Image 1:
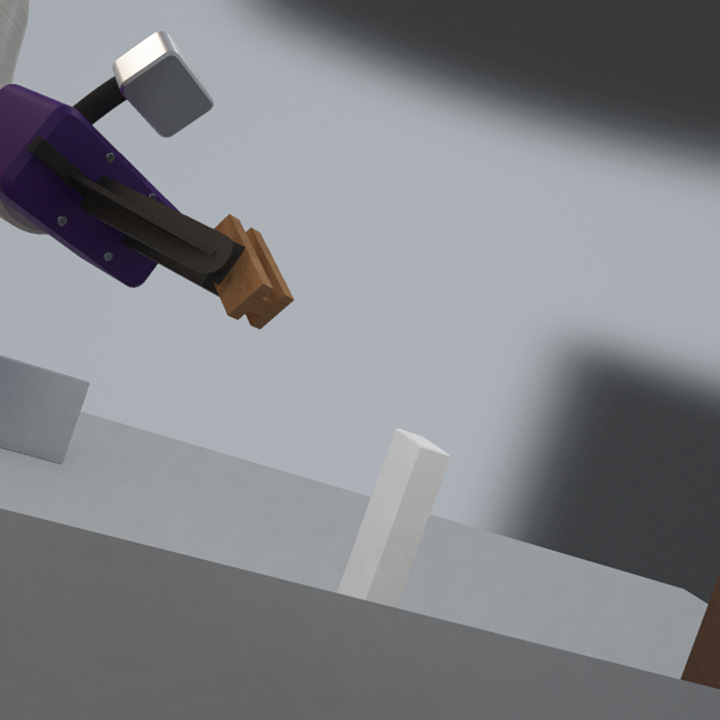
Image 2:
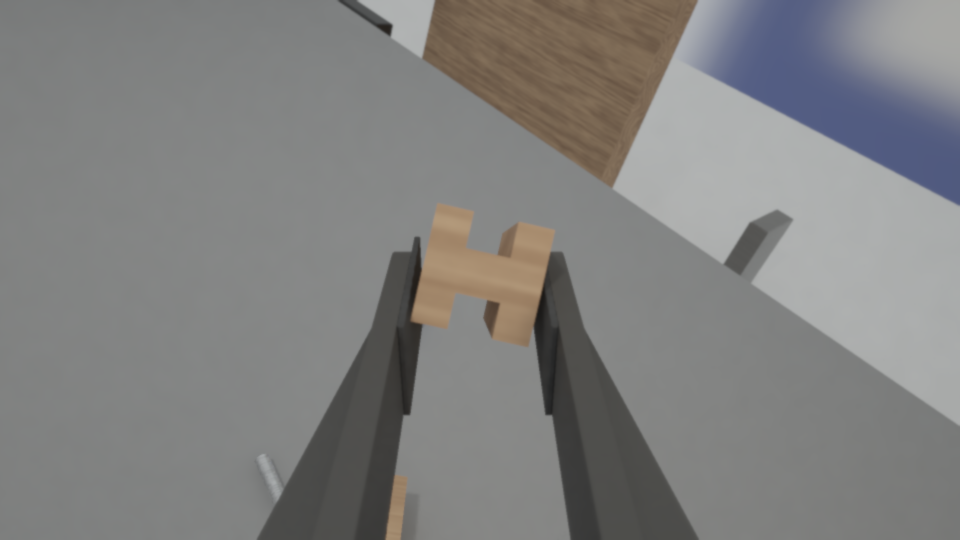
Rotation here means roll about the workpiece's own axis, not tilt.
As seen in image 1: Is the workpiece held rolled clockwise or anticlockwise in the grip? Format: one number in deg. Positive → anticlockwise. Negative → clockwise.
12.8

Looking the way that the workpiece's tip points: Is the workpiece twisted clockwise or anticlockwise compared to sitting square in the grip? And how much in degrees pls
clockwise, 12.8 deg
